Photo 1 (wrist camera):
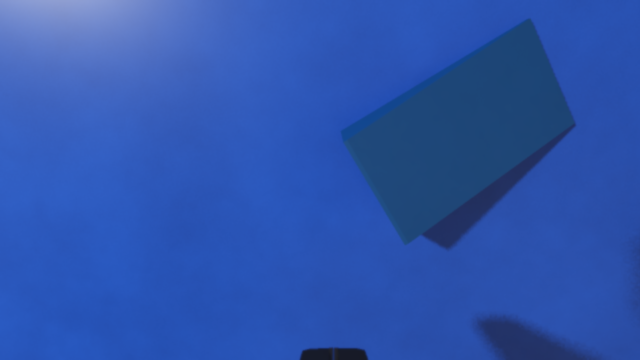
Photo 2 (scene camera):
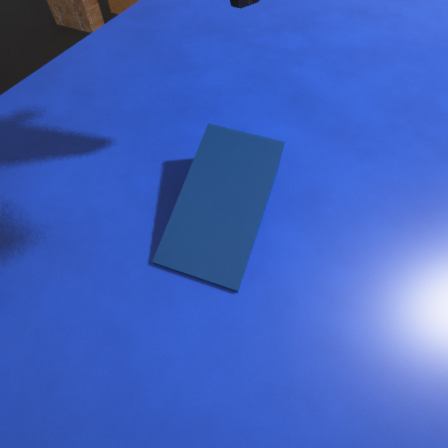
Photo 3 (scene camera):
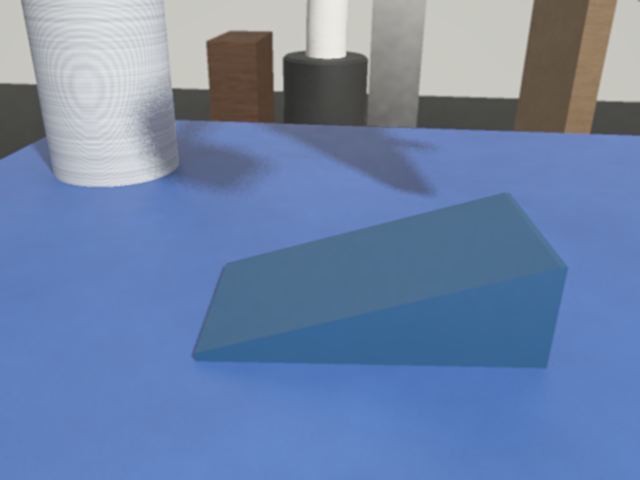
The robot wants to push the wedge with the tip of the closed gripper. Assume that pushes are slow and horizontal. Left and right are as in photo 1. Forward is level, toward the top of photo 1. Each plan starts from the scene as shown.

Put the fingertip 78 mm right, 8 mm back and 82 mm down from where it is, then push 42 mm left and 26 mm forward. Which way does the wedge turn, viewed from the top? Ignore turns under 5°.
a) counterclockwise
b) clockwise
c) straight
b

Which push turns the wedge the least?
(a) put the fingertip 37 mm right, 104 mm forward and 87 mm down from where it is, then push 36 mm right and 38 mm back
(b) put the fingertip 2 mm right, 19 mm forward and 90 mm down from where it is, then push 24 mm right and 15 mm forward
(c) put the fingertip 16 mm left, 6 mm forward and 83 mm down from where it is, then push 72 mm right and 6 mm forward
(b)

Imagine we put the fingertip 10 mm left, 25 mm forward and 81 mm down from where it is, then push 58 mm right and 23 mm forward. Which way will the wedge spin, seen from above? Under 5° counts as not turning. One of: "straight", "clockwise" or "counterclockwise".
straight
